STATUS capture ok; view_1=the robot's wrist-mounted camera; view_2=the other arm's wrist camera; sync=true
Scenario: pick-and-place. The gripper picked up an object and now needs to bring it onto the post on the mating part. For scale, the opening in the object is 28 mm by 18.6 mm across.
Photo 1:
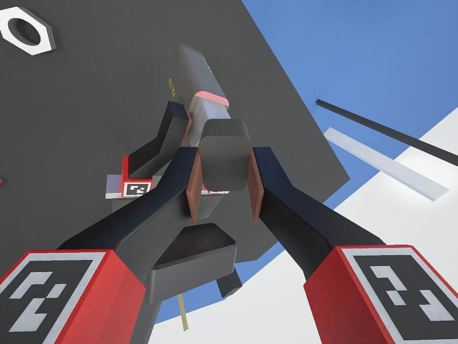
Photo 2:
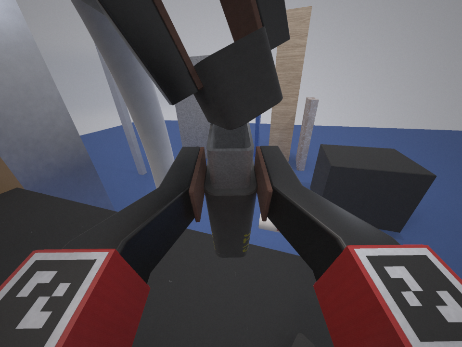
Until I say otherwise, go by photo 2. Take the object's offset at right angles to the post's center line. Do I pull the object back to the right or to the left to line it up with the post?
left

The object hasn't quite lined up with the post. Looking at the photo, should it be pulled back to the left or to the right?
It should be pulled back to the left.

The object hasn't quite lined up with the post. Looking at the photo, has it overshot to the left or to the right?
It has overshot to the right.

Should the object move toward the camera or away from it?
toward

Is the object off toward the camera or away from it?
away

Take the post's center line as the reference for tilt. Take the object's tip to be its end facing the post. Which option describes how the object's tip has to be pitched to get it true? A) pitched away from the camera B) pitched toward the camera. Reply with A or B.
A

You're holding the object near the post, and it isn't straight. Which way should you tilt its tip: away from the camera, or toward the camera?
away

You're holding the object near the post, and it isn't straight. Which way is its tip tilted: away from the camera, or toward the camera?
toward

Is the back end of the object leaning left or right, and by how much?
Left, 24.3°

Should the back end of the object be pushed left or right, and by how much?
Right, 24.3°
